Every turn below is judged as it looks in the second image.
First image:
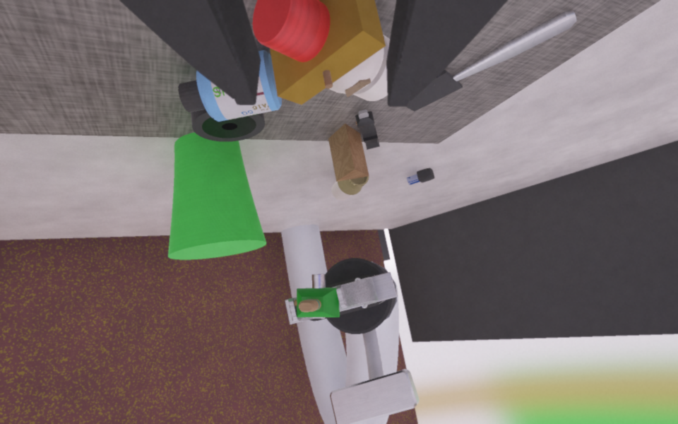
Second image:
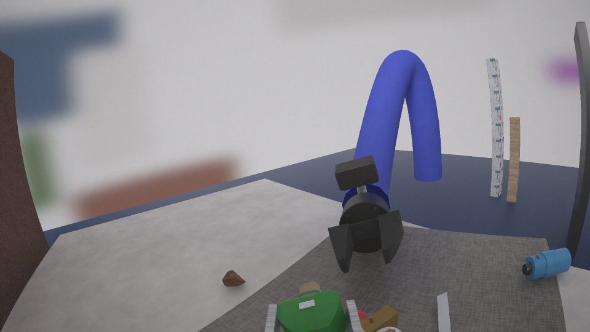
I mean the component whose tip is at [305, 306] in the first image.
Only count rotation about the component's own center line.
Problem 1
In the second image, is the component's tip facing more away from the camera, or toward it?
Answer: away

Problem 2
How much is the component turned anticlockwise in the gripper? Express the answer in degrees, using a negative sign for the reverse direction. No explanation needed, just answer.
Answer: +13.1
